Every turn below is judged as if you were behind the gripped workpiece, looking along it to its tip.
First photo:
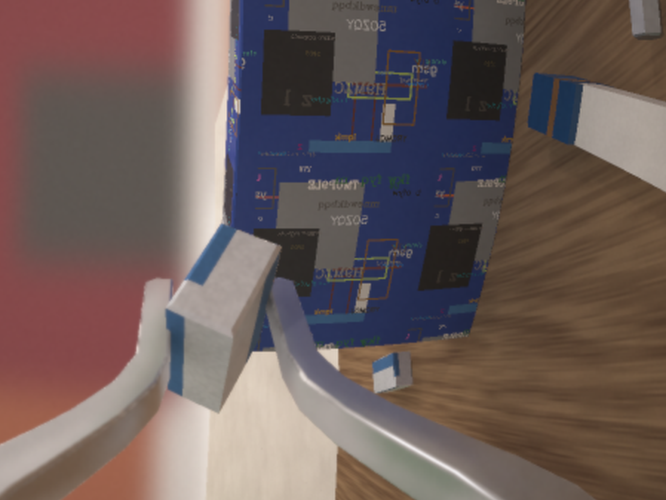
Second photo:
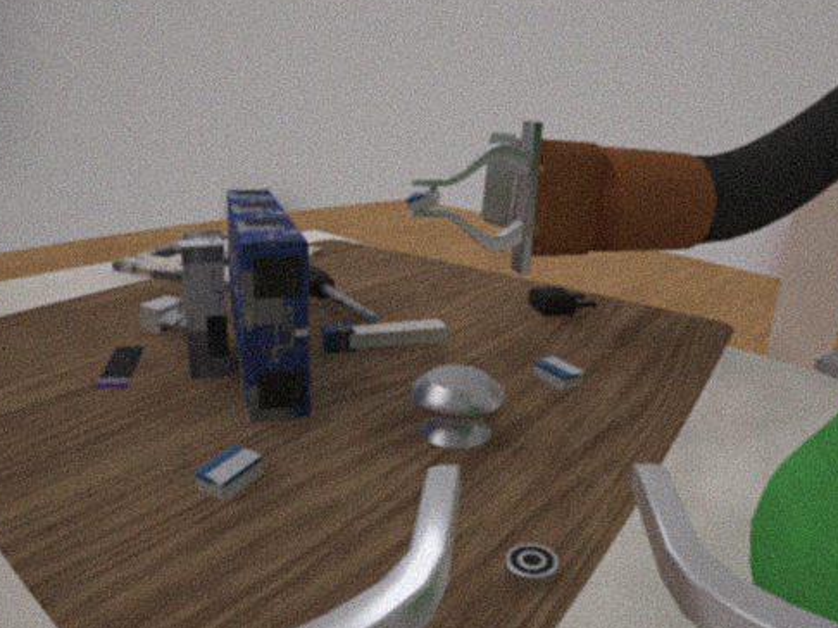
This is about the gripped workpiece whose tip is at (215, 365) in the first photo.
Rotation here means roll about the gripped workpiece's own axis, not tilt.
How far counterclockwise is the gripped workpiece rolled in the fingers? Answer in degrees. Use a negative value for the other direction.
-28
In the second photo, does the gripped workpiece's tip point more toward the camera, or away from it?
Toward
